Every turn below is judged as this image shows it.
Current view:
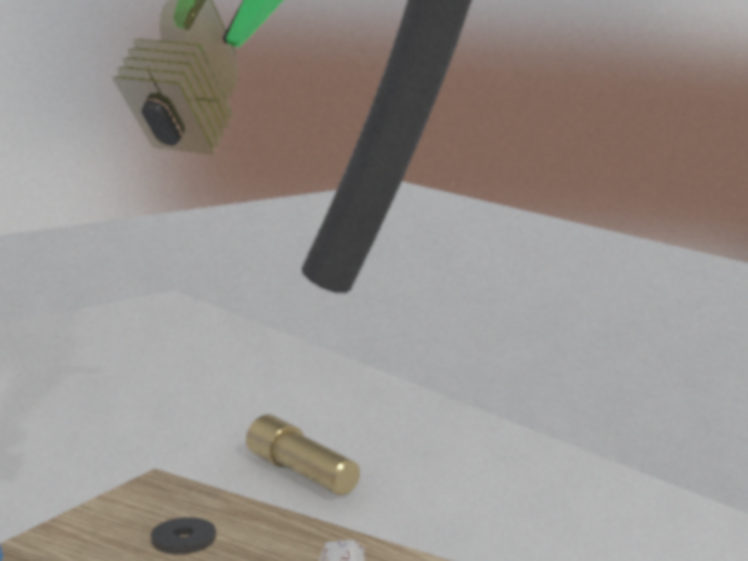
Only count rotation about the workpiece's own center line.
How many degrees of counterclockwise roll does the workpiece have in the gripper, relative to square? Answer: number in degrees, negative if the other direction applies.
17
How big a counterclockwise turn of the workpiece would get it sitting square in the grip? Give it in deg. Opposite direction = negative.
-17
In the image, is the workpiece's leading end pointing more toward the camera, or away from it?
Toward
